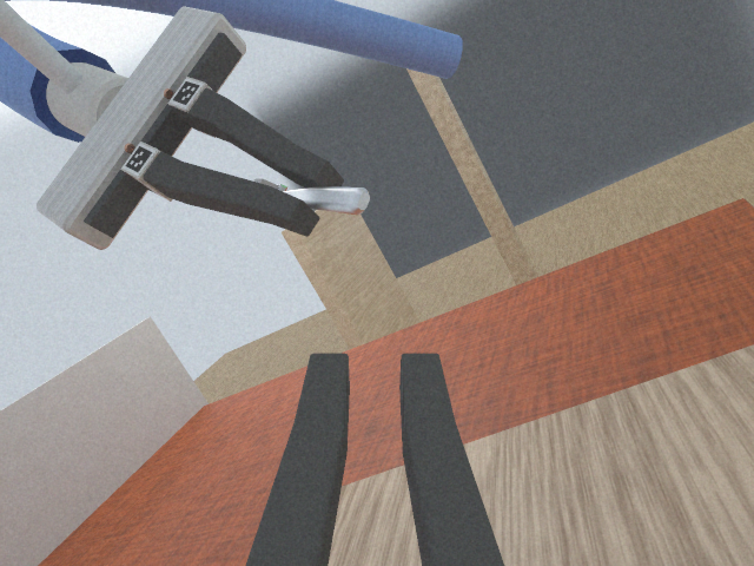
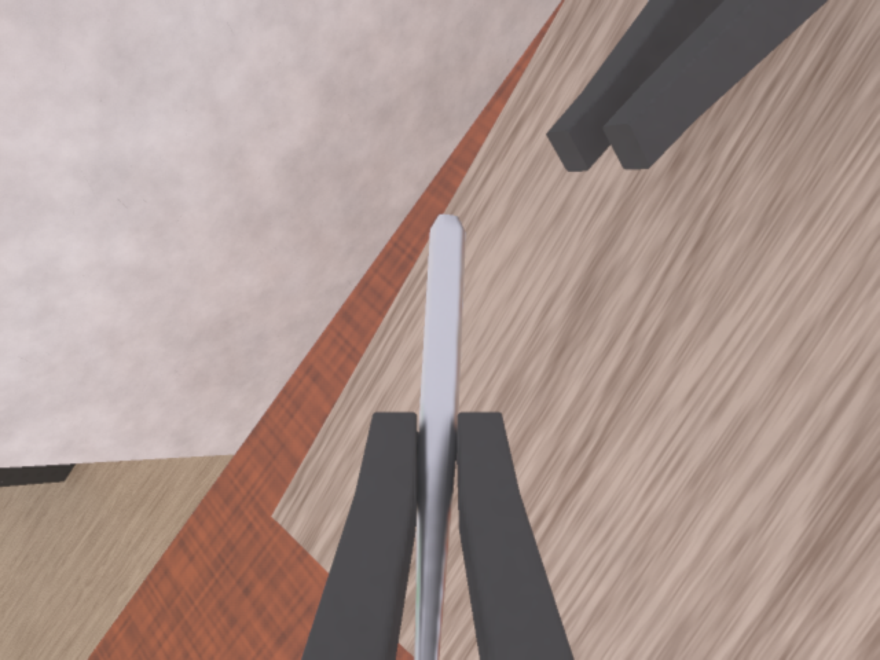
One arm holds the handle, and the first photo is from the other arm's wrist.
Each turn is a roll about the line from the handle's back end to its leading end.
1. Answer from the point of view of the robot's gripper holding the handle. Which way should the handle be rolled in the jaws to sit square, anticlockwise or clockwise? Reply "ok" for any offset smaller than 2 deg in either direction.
Anticlockwise
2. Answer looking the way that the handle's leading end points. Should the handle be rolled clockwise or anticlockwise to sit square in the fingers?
Anticlockwise
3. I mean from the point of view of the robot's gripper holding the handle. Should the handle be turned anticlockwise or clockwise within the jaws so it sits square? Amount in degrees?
Anticlockwise, 13 deg
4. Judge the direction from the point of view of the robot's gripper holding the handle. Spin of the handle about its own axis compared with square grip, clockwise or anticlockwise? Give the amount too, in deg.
Clockwise, 13 deg
